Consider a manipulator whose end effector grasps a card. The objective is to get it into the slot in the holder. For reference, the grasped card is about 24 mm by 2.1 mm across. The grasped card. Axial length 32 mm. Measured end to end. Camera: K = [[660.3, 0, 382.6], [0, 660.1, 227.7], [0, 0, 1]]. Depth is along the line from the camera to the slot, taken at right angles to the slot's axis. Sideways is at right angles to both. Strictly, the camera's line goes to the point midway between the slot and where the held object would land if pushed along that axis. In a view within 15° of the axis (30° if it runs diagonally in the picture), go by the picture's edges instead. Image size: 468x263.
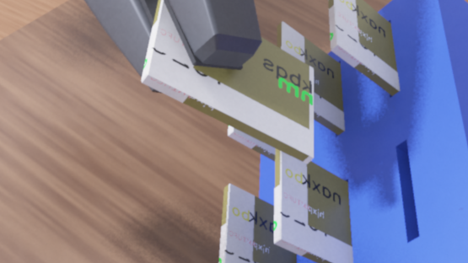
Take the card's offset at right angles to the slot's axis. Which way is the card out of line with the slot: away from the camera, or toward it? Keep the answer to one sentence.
It is out of line away from the camera.

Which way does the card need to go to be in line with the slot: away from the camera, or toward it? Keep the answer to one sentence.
It needs to go toward the camera.

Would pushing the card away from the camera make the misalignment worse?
Yes

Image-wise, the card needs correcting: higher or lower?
Lower

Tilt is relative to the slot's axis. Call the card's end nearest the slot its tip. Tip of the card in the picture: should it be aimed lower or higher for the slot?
lower

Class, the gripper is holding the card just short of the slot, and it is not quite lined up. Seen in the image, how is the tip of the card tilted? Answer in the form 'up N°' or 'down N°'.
up 4°

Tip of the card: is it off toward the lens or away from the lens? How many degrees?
Toward the lens, 4°

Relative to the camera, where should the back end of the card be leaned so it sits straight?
Toward the camera
